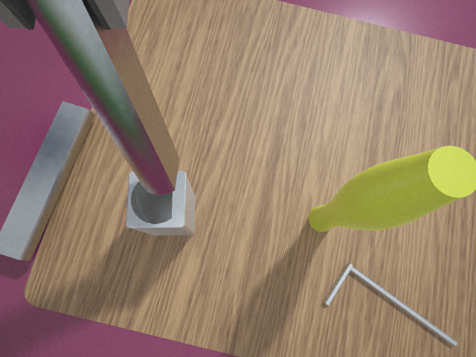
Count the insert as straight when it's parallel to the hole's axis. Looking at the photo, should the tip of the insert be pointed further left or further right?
It should be pointed further left.
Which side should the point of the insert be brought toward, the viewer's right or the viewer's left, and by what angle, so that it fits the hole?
The viewer's left, 9°
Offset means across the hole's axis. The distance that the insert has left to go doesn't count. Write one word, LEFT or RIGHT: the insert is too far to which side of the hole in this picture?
RIGHT
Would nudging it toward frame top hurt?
Yes
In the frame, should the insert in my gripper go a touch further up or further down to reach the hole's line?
down
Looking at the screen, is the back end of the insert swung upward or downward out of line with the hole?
upward
